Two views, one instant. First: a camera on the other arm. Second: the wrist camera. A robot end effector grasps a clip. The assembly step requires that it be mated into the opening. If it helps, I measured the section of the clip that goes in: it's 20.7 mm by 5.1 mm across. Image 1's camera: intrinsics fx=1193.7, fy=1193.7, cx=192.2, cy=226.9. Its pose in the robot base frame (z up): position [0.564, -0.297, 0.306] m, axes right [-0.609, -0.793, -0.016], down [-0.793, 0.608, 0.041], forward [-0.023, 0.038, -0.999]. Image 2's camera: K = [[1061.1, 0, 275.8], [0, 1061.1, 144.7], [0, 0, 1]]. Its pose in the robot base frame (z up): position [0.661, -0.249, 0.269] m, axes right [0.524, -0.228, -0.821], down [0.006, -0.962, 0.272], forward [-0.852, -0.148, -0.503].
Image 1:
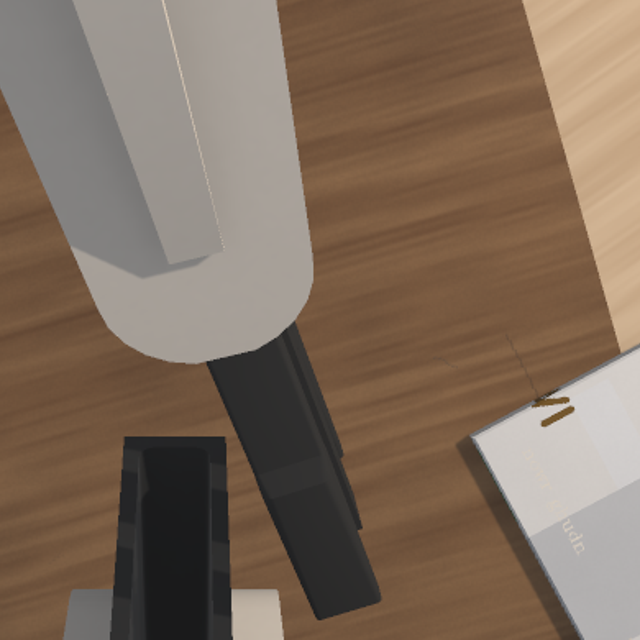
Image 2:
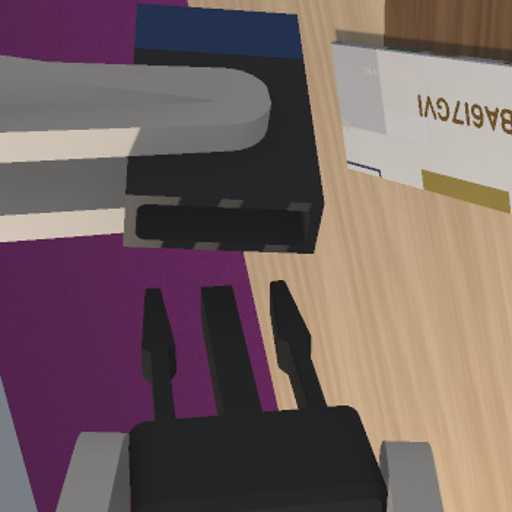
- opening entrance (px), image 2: (222, 225)
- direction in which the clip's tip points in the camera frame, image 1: [0.34, 0.82, 0.46]
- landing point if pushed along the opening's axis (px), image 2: (215, 291)
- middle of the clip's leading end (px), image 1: (329, 524)
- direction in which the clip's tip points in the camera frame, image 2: [-0.16, -0.36, 0.92]
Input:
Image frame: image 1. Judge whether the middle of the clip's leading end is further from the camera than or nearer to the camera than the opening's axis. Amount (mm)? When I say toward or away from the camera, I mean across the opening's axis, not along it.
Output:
further, 1 mm
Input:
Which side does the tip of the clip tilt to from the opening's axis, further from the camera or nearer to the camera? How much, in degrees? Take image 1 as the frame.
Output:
nearer, 2°
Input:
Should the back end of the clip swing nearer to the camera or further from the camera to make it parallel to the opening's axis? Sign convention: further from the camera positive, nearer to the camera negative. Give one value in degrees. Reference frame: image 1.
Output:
-2
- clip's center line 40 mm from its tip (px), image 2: (258, 503)
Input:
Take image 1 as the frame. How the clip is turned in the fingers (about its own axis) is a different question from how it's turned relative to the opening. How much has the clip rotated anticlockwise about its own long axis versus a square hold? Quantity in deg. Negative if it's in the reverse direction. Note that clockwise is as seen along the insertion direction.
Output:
1
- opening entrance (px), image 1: (173, 540)
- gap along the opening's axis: 2 mm
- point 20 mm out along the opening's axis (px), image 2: (227, 351)
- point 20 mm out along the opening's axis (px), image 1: (170, 346)
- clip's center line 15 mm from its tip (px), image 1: (272, 383)
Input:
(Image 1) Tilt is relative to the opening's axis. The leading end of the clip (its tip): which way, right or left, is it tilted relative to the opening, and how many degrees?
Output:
Right, 20°
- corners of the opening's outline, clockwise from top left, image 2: (136, 203), (311, 211), (304, 246), (134, 239)
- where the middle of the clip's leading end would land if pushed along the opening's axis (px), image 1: (328, 538)
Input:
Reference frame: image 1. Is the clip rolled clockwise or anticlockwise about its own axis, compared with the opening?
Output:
anticlockwise
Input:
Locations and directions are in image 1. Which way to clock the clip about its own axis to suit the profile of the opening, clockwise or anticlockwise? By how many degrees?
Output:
clockwise, 4°
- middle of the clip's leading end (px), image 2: (216, 301)
